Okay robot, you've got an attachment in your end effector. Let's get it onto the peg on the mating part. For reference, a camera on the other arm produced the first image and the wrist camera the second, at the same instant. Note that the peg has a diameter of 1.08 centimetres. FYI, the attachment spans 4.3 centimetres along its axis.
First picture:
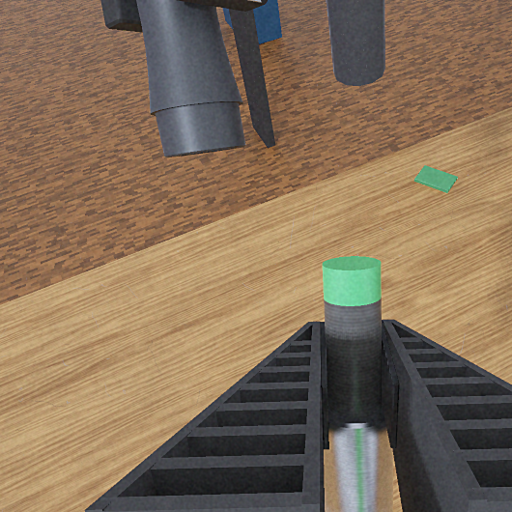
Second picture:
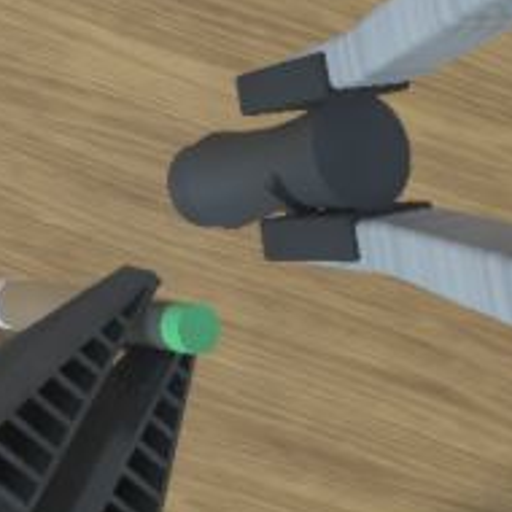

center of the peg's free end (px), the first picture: (351, 262)
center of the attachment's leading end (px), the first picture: (206, 152)
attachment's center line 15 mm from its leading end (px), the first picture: (190, 72)
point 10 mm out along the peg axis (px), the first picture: (350, 208)
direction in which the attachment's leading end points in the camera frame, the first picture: [0.13, 0.95, 0.29]
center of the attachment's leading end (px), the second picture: (203, 185)
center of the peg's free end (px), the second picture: (199, 328)
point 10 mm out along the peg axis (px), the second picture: (228, 332)
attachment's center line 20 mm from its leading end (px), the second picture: (267, 171)
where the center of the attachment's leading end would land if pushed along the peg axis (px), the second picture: (145, 191)
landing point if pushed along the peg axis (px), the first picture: (216, 251)
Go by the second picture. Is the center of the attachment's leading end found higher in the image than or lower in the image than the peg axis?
higher
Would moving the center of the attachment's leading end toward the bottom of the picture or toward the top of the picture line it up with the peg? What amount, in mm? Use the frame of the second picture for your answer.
down, 28.6 mm
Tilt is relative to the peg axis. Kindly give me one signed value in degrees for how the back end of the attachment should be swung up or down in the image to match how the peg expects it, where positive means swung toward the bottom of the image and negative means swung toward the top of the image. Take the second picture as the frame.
+3°
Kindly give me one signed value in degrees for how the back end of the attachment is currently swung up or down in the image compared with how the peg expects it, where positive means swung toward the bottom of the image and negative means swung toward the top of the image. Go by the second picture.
-3°
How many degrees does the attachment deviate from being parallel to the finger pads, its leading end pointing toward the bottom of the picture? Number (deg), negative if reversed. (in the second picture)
3
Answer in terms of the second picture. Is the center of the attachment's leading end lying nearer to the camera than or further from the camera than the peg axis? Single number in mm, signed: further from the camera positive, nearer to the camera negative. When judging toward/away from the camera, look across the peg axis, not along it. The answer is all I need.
-13.6
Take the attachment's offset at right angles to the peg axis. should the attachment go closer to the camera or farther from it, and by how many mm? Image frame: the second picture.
farther from the camera, 13.6 mm
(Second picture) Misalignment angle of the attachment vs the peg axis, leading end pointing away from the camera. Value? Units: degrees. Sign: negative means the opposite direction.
4
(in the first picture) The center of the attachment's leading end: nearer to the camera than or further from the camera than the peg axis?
further
